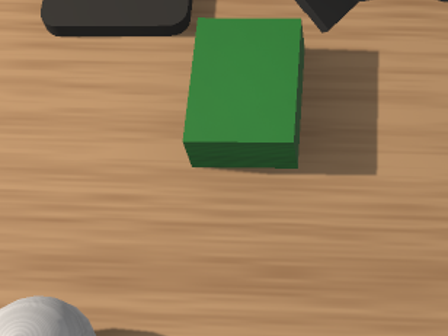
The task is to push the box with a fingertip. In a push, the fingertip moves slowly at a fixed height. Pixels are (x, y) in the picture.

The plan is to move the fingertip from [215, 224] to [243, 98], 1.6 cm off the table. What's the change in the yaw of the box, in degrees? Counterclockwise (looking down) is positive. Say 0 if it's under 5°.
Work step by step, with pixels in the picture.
In the picture, it goes mostly up.
The center of mass is at [247, 92].
The push's line passes through the center of mass.
Pushing up, through the center of mass, slides it with almost no turn.
Answer: 0
